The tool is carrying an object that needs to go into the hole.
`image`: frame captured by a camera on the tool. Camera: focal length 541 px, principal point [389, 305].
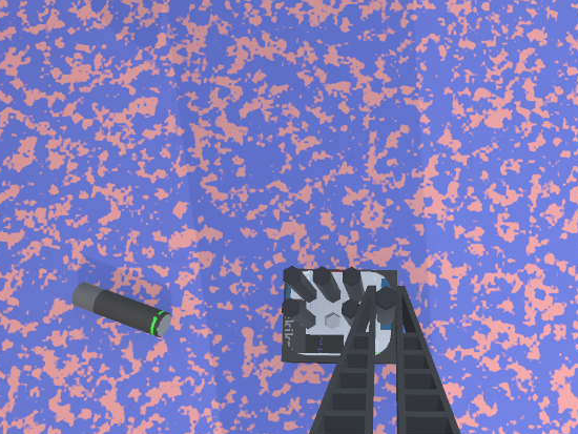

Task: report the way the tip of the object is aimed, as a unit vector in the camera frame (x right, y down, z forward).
[-0.02, 0.12, 0.99]
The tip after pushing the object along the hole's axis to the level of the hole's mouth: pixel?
[384, 322]
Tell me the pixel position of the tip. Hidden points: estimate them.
[385, 317]
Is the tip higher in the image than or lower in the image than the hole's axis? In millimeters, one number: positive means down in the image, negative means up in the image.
0.8
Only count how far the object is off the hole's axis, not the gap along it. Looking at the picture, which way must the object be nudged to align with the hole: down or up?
Up
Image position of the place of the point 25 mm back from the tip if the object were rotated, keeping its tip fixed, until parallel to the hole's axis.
[385, 310]
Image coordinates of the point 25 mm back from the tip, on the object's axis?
[385, 310]
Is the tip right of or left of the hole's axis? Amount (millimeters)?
24.8 mm right
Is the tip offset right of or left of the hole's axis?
Right
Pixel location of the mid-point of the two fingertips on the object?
[386, 297]
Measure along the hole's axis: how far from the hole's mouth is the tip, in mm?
Unclear when looking along the axis: about 14 to 41 mm. A look from the side would settle it.
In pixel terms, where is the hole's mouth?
[332, 320]
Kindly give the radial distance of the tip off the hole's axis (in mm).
24.8
